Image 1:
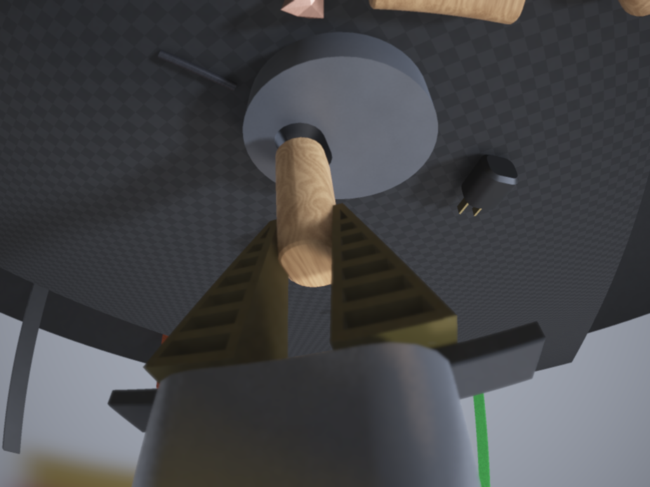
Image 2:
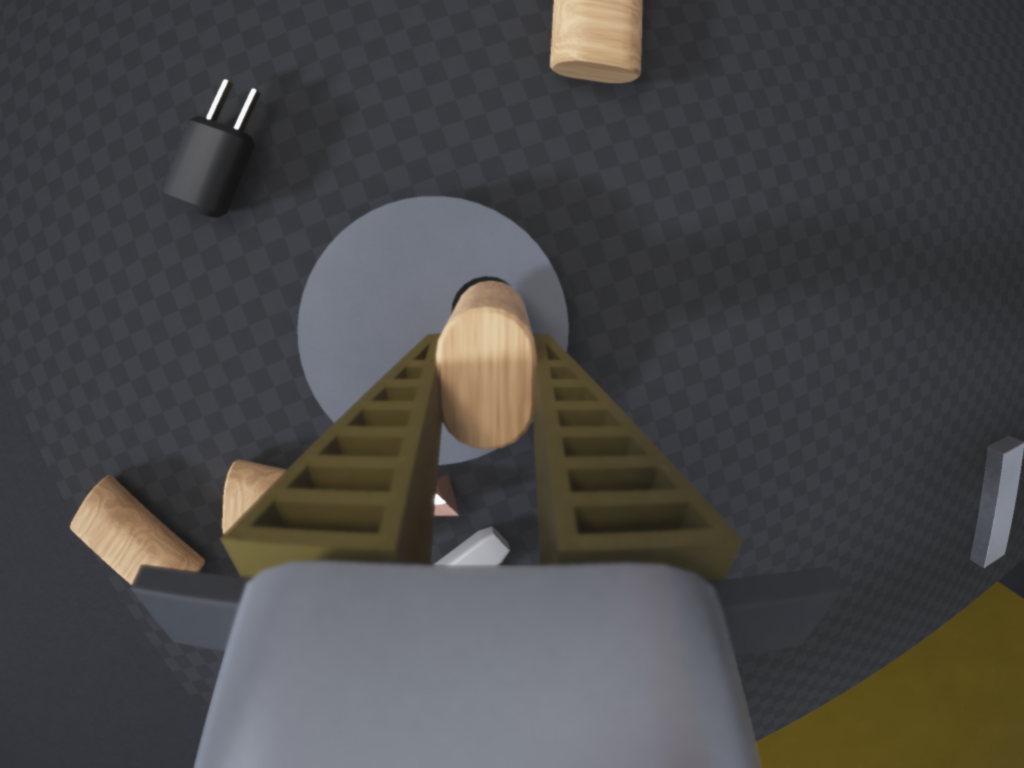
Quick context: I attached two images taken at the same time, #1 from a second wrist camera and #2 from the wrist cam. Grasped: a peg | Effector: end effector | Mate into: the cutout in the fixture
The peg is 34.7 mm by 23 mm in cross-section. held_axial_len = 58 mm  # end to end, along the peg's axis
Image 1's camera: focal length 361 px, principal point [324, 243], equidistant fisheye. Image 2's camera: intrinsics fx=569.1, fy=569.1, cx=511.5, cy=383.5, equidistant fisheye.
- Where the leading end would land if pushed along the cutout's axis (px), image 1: [304, 149]
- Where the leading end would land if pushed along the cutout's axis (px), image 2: [488, 329]
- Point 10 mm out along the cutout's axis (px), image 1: [303, 164]
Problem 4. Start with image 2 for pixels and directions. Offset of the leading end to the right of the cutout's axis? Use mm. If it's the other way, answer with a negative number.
0.0
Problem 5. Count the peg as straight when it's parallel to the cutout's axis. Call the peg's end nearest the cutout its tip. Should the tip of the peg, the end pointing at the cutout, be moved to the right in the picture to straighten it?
No
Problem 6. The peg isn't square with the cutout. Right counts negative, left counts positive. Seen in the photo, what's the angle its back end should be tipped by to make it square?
-7°
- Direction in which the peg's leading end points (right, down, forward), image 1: [-0.10, -0.82, 0.57]
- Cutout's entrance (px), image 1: [304, 149]
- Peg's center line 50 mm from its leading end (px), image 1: [311, 249]
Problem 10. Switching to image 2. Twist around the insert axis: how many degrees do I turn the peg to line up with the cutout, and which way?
3°, counterclockwise
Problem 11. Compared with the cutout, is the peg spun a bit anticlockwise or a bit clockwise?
clockwise
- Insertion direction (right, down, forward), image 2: [-0.13, -0.22, 0.97]
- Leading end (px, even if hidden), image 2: [491, 332]
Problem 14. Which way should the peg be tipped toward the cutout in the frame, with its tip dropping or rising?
dropping
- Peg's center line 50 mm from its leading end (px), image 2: [487, 372]
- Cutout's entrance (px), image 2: [488, 328]
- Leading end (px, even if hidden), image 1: [303, 163]
